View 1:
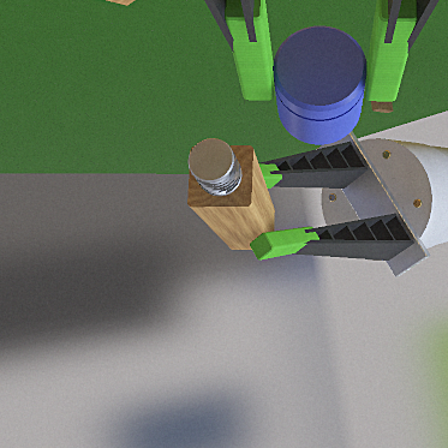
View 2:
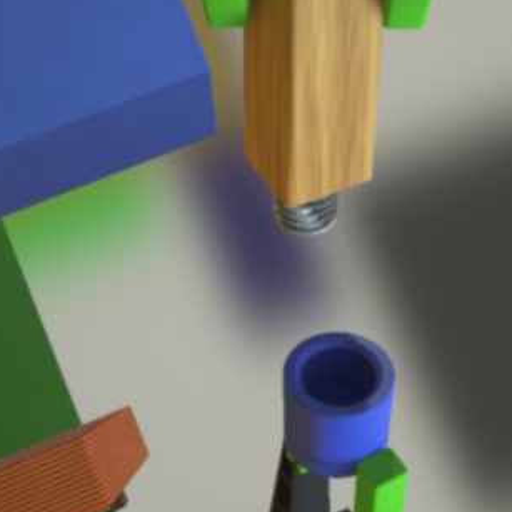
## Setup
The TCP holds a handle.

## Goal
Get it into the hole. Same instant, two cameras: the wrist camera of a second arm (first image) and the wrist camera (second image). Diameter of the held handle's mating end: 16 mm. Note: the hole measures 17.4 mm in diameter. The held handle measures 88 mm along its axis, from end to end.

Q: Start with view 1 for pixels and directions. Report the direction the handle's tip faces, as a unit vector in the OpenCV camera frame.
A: [-0.07, -0.21, -0.97]
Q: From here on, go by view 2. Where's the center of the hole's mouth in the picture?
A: x=338, y=372
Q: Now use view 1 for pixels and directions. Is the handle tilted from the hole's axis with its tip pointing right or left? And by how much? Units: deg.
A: Left, 3 degrees
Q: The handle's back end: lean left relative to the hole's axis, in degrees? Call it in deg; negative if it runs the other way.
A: -3
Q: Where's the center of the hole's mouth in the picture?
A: x=319, y=106
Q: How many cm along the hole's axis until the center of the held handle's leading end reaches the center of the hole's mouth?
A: 1.59 cm
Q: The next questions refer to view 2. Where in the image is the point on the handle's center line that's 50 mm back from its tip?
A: x=311, y=35
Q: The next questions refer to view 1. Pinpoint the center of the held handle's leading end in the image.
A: x=210, y=159
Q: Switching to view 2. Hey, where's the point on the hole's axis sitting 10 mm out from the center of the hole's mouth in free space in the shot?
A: x=340, y=342
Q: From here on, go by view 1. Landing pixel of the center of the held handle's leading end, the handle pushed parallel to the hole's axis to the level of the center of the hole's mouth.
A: x=202, y=140
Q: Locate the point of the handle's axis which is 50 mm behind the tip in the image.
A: x=237, y=204
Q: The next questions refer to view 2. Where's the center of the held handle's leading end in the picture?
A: x=305, y=215
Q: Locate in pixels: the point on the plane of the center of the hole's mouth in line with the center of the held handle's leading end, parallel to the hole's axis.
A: x=304, y=263
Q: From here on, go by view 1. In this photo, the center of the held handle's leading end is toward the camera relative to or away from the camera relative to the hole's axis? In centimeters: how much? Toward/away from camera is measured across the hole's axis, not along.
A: Toward, 0.37 cm
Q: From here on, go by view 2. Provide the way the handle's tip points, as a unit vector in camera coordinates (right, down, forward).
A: [-0.03, 0.71, 0.70]
